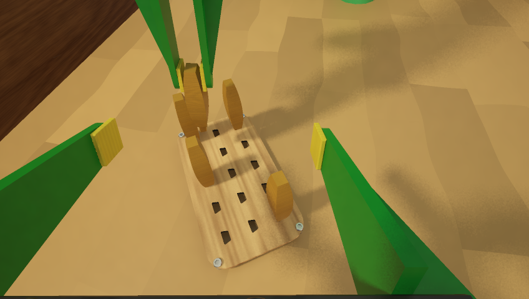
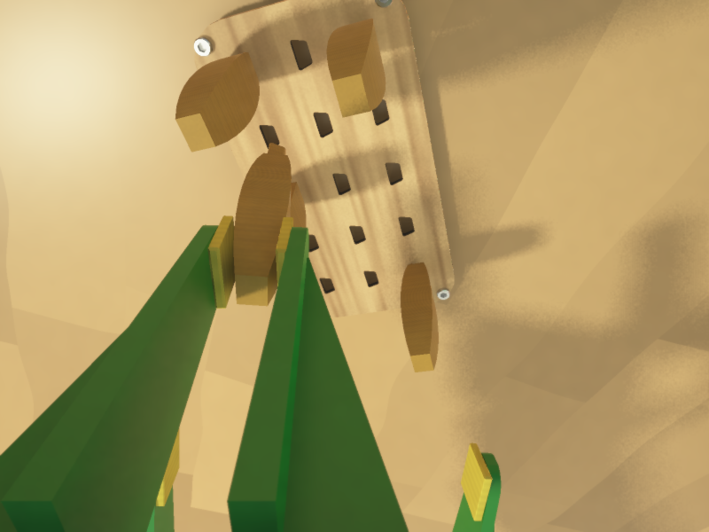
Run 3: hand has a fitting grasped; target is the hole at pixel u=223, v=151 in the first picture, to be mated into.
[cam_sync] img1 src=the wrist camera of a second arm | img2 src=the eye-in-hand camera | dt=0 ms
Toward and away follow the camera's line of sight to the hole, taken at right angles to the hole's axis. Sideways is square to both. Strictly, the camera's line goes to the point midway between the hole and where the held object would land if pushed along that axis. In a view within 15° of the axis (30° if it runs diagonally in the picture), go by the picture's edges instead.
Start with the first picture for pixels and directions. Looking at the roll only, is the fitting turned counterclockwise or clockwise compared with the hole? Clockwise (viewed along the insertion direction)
clockwise

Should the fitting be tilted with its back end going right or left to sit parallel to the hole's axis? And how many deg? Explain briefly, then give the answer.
Tip at (204, 128)
50 mm back along its center line: (191, 72)
If it were straight, that would be at (184, 69)
The difference has a component of 6.2 px right
At about 1.78 px/mm, that's 6.2 / 1.78 = 3.5 mm
Its back end leans asin(3.5 / 50) = 4° that way, so its tip points left
Final answer: 4° left

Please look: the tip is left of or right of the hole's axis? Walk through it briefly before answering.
Tip at (204, 128), hole at (223, 151)
Gap along the axis ≈ 27.9 mm
Pushed straight in, it lands at (211, 151)
Its miss has a component of 11.3 px left
Scale that way ≈ 1.25 px/mm
Offset = 11.3 / 1.25 = 9.0 mm
Final answer: left

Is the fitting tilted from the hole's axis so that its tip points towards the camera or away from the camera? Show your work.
Tip at (204, 128)
50 mm back along its center line: (191, 72)
If it were straight, that would be at (184, 69)
The difference has a component of 3.7 px towards the camera
At about 1.0 px/mm, that's 3.7 / 1.0 = 3.7 mm
Its back end leans asin(3.7 / 50) = 4° that way, so its tip points away from the camera
Final answer: away

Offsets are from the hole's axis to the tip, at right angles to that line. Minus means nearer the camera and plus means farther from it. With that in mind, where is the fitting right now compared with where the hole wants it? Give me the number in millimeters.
+4.0 mm

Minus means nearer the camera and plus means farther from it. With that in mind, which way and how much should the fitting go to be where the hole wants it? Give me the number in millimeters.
-4.0 mm
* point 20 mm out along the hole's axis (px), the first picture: (219, 135)
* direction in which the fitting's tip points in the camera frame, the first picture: [-0.05, 0.58, 0.81]
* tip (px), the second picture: (277, 156)
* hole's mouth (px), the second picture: (323, 124)
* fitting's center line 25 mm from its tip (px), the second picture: (267, 208)
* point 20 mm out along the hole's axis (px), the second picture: (315, 151)
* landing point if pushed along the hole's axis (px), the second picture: (293, 117)
